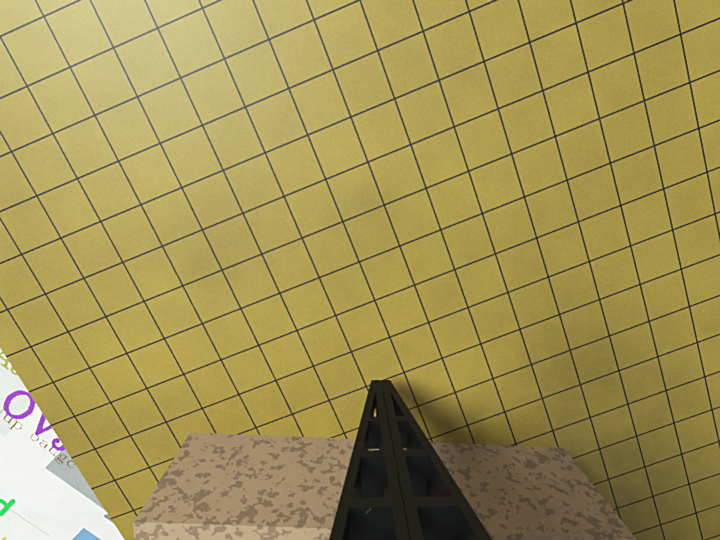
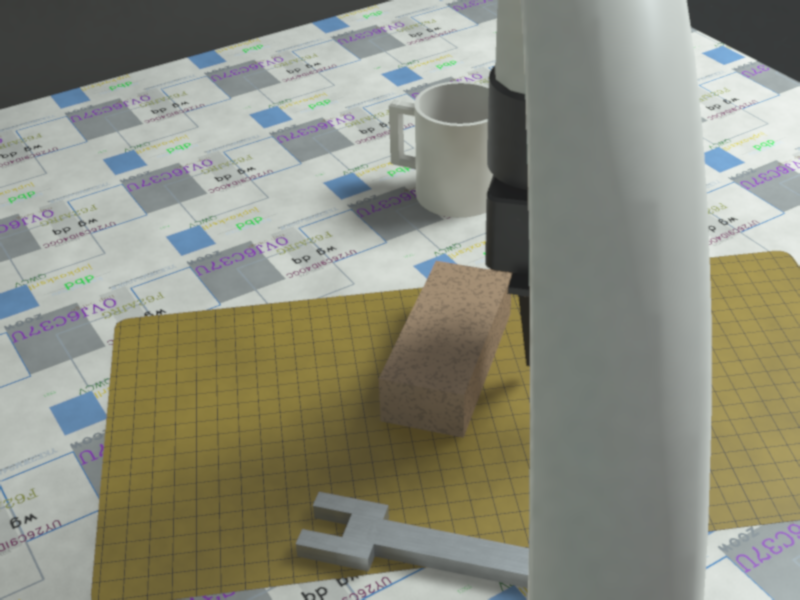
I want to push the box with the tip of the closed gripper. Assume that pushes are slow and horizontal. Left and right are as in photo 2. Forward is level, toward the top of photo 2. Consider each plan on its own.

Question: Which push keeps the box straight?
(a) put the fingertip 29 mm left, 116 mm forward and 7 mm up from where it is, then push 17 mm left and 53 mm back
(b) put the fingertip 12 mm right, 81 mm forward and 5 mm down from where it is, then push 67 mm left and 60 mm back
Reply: (a)
